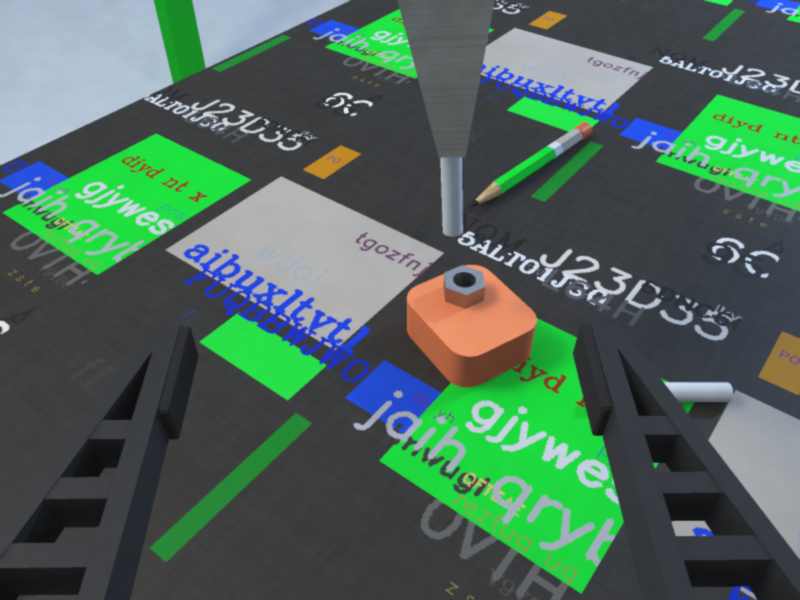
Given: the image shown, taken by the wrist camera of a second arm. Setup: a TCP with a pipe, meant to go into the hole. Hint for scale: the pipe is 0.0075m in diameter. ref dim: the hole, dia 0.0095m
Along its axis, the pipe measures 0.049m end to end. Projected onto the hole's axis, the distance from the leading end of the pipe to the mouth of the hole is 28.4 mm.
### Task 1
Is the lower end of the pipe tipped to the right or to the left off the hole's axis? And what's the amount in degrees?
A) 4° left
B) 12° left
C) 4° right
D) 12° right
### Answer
C

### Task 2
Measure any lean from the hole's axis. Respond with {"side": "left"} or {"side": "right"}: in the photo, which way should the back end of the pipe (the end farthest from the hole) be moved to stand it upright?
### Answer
{"side": "right"}

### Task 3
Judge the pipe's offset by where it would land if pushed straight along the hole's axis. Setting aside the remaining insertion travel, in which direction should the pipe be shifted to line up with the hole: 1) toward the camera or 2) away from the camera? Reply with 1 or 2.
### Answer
2

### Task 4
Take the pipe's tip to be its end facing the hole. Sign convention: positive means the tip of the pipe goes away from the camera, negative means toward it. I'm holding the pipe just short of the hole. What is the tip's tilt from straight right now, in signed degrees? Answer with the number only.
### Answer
-6

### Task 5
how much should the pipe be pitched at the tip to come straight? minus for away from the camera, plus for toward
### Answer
-6°
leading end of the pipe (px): (452, 231)
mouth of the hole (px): (464, 279)
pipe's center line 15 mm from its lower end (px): (451, 195)
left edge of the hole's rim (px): (452, 278)
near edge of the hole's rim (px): (464, 287)
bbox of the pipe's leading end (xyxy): [442, 225, 462, 236]
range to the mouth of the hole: 29.2 cm
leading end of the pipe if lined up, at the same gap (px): (468, 223)
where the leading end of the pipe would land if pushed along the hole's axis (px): (449, 287)
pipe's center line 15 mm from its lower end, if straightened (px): (454, 198)
